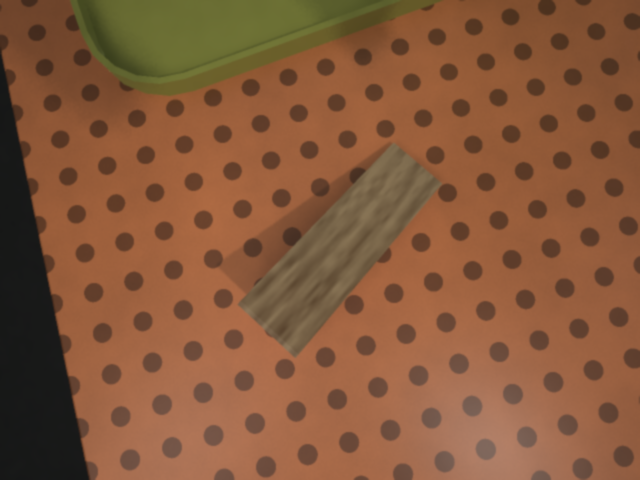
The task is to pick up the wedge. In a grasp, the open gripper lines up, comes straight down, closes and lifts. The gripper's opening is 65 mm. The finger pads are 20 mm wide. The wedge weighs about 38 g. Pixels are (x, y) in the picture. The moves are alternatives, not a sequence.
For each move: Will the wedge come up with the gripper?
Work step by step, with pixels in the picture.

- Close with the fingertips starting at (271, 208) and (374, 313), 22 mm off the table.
Way in: clear.
The fingers overlap it by 4 mm from their tips.
Width at the pads: 32 mm
Once gripped, the pads press on it about 5° from head-on.
Weight: about 38 g
Center of mass: (328, 262), 6 mm horizontally from the middle of where it's gripped
The pads can hold that.
Answer: Yes.

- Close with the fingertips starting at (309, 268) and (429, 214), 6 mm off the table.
Way in: a finger hits the wedge at (304, 290).
Answer: No.
